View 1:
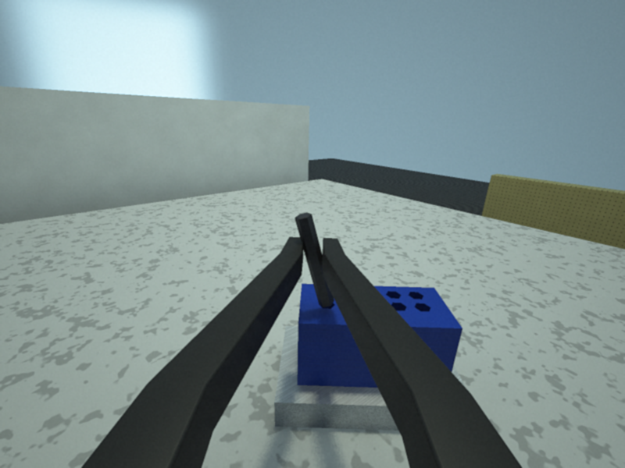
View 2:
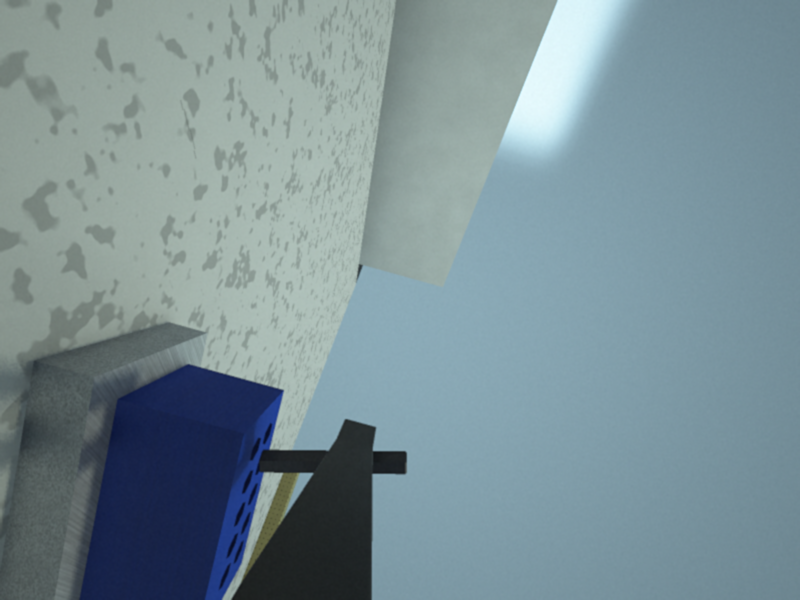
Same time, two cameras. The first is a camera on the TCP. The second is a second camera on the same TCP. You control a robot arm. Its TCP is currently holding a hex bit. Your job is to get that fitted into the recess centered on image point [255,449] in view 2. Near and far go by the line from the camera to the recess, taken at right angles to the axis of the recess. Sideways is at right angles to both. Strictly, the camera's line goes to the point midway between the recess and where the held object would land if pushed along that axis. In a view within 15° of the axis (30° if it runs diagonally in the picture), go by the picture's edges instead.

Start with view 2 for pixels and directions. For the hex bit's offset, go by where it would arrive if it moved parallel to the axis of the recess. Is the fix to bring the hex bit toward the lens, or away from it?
Away from the lens, 4.9 mm.
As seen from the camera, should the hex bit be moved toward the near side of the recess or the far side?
far
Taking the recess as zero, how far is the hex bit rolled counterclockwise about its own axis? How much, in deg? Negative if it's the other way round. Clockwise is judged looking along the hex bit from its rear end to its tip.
0
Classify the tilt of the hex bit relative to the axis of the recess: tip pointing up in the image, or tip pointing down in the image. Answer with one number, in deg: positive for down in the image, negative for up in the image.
+13
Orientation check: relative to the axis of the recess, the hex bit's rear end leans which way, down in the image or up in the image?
up
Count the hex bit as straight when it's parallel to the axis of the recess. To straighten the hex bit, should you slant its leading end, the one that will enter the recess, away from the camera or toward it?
toward
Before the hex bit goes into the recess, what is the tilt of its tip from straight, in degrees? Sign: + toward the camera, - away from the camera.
-8°
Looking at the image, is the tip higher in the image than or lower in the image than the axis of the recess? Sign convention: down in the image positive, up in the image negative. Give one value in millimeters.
+2.7
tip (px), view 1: (326, 303)
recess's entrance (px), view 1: (326, 304)
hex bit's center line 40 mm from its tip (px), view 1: (305, 224)
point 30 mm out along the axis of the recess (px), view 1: (329, 247)
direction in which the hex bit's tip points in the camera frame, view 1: [0.24, 0.91, 0.34]
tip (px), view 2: (262, 461)
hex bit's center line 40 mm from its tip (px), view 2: (393, 462)
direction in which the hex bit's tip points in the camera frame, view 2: [-1.00, 0.00, 0.02]
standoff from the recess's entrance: 4.4 mm
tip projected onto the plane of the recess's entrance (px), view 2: (248, 457)
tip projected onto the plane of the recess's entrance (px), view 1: (326, 311)
